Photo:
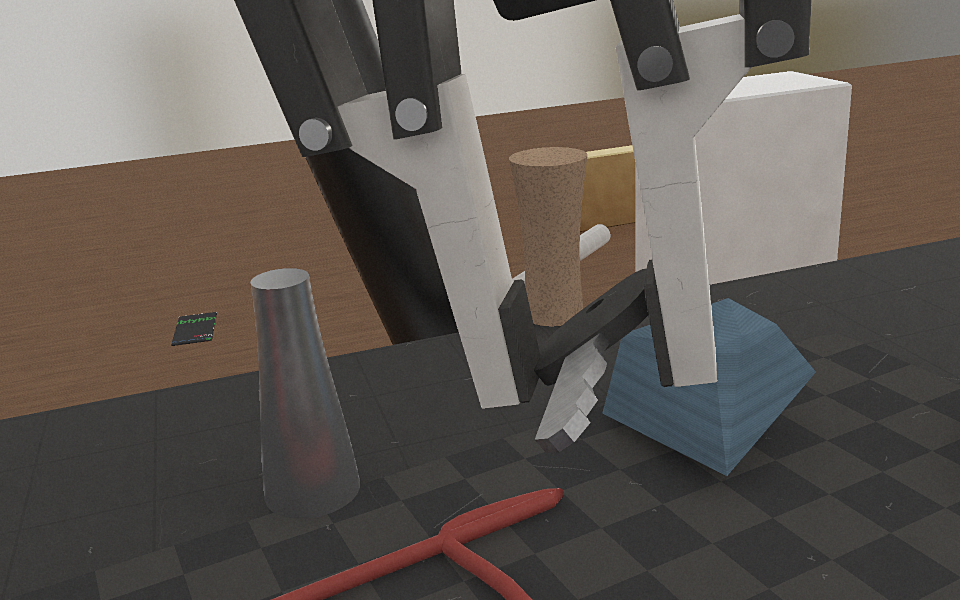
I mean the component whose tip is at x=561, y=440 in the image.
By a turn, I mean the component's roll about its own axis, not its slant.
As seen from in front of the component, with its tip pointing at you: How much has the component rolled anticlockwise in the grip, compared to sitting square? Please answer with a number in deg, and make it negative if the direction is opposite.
28.4

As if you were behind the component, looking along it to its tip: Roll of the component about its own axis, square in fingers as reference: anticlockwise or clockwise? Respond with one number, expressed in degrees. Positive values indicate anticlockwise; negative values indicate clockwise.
-28.4
